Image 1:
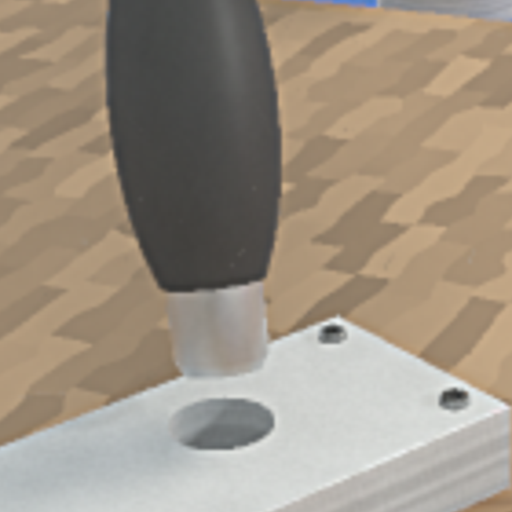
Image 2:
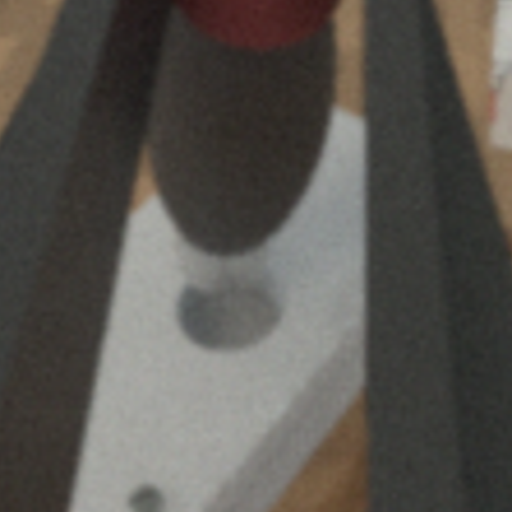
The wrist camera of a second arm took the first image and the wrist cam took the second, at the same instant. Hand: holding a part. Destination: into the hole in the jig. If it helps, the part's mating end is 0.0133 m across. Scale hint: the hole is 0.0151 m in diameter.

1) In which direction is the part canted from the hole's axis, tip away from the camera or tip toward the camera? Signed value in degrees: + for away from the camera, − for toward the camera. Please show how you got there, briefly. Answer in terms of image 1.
If it were straight, the part would be seen about 63° from end-on
It's seen about 80° from end-on
Its upper end leans 80 - 63 = 17° away from the camera, so its tip points toward the camera
=> -17
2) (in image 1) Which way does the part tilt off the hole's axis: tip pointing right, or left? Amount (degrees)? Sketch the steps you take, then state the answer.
Tip at (223, 370)
30 mm back along its center line: (197, 148)
If it were straight, that would be at (207, 163)
The difference has a component of 9.1 px left
At about 7.64 px/mm, that's 9.1 / 7.64 = 1.2 mm
Its upper end leans asin(1.2 / 30) = 2° that way, so its tip points right
=> right, 2°
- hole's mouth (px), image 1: (221, 423)
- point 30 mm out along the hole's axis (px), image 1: (206, 224)
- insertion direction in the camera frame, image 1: [0.07, 0.84, 0.54]
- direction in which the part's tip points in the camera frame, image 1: [0.11, 0.96, 0.27]
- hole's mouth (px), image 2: (230, 304)
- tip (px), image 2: (219, 253)
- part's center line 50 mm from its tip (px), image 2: (251, 12)
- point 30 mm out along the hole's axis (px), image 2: (218, 126)
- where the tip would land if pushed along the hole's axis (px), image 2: (223, 302)
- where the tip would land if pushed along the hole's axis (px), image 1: (227, 425)
